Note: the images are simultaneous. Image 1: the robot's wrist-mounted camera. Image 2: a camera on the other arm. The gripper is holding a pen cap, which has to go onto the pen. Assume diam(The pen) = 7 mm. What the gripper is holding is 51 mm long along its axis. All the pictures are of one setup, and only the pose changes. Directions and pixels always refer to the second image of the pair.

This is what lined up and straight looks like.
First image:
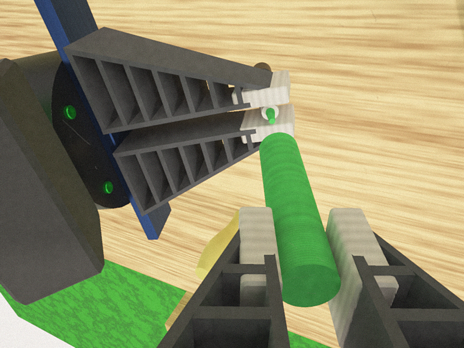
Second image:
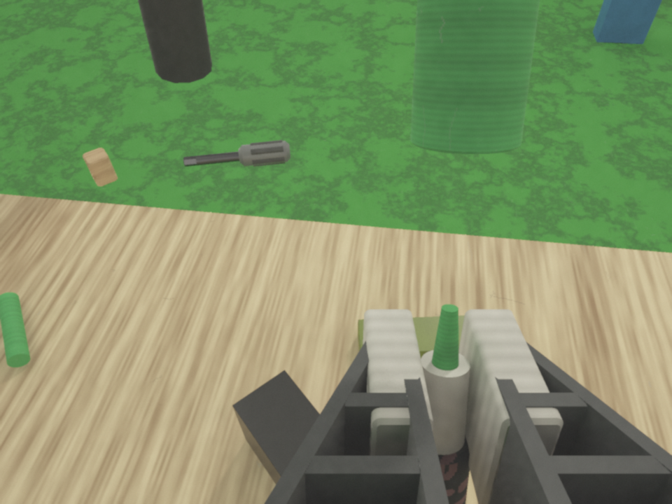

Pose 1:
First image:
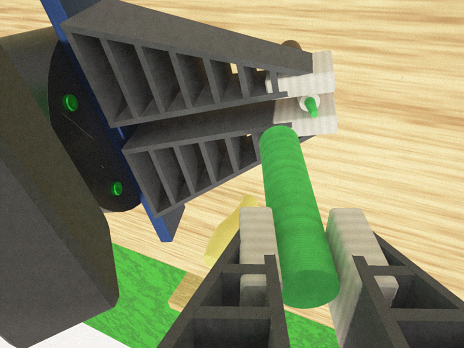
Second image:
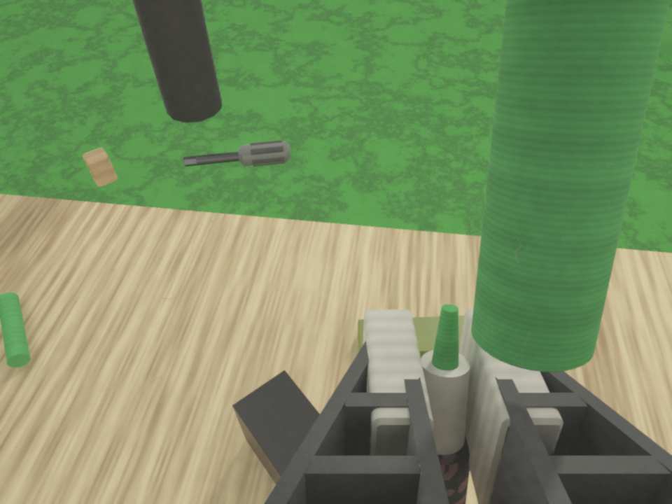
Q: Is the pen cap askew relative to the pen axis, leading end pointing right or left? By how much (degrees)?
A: 0°
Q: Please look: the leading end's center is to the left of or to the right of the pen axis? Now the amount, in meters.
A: 0.0089 m right
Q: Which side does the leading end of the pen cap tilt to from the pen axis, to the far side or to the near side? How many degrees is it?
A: 0°
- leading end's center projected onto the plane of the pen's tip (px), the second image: (526, 361)
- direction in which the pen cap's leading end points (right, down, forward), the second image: [0.01, 0.93, 0.38]

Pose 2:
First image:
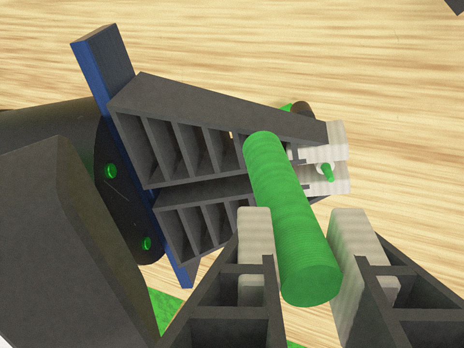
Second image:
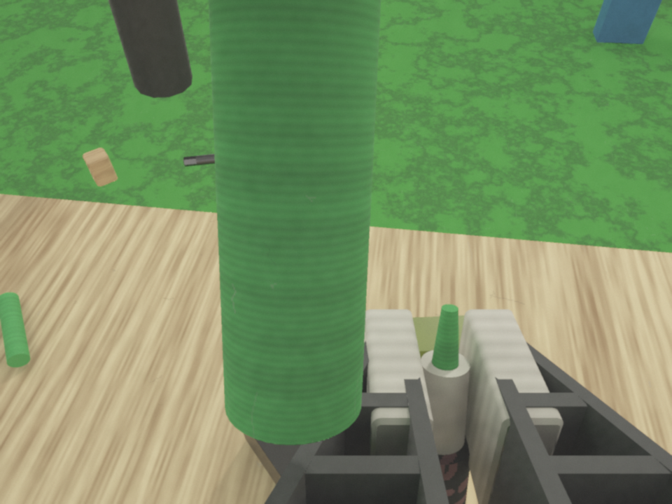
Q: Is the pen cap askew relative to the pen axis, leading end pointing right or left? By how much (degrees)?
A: 1° left
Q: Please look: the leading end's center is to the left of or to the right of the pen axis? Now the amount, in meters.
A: 0.0155 m left
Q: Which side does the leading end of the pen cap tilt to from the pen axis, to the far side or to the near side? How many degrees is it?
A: 5° to the near side
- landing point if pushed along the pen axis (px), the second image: (294, 418)
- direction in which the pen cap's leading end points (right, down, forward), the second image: [-0.03, 0.96, 0.29]

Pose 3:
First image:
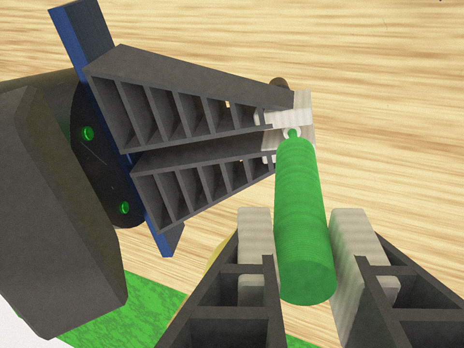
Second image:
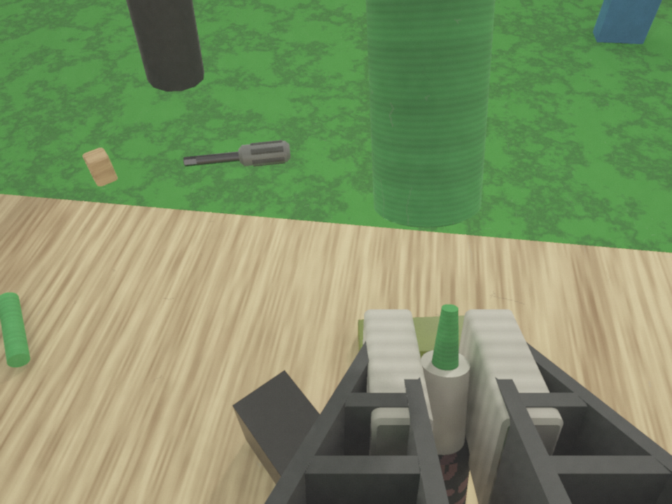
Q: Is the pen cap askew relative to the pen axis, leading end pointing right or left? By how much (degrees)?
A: 2° right
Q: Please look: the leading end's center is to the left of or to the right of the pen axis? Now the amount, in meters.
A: 0.0036 m left
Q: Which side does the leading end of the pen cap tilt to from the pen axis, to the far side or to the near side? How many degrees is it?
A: 7° to the far side
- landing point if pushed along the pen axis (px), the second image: (419, 314)
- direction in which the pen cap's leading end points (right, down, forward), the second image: [0.07, 0.88, 0.47]

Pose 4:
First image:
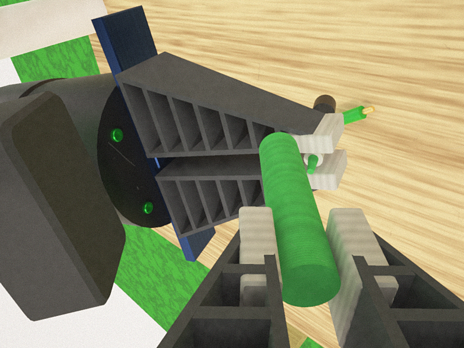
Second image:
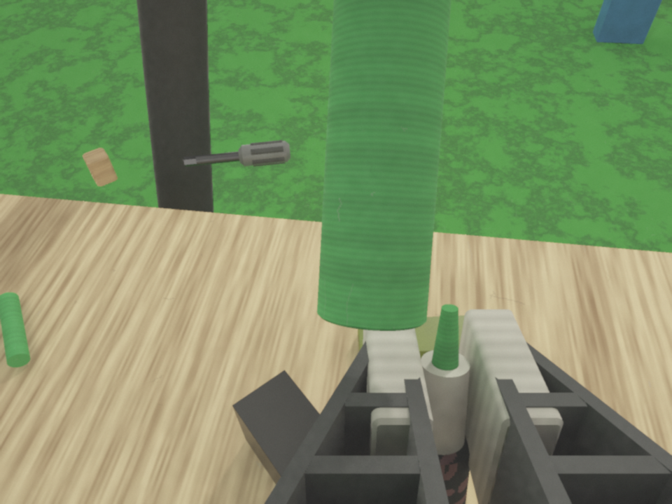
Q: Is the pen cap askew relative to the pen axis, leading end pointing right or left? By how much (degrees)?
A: 1° left
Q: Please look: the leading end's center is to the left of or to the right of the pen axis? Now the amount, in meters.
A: 0.0089 m left
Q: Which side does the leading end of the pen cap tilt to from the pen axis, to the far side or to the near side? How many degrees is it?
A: 17° to the near side
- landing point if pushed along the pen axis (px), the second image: (370, 343)
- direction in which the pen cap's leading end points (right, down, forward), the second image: [-0.06, 0.99, 0.10]

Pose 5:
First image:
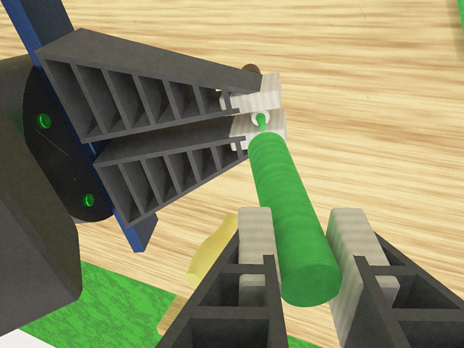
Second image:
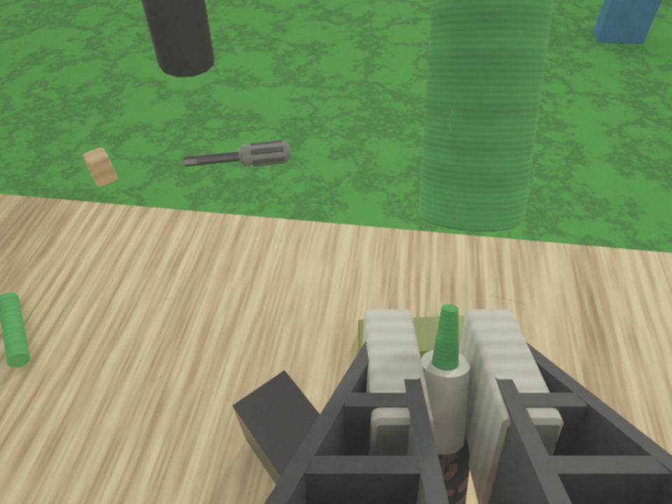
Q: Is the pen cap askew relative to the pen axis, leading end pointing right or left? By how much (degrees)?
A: 0°
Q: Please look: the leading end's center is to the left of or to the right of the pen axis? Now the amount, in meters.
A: 0.0013 m right
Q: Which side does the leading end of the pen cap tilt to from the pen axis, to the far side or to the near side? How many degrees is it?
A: 3° to the near side
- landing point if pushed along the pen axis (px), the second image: (461, 309)
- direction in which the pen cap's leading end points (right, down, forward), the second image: [-0.01, 0.94, 0.34]
